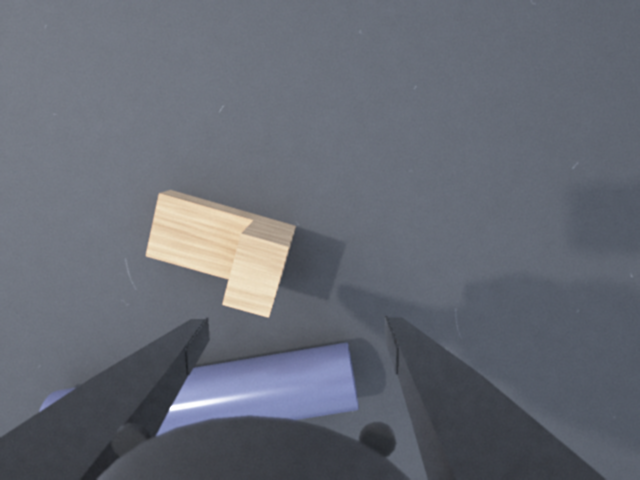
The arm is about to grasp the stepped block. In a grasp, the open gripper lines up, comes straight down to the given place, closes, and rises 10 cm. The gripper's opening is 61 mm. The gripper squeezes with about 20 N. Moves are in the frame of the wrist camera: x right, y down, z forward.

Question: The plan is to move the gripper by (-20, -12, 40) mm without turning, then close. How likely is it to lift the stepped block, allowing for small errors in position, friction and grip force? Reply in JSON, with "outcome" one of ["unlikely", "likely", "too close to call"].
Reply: {"outcome": "unlikely"}

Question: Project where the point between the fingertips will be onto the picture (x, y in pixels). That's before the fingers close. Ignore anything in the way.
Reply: (257, 283)

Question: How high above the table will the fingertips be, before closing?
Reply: 54 mm

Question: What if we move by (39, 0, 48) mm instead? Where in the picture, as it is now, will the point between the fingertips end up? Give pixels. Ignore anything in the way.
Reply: (387, 306)

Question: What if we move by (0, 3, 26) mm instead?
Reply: (300, 323)
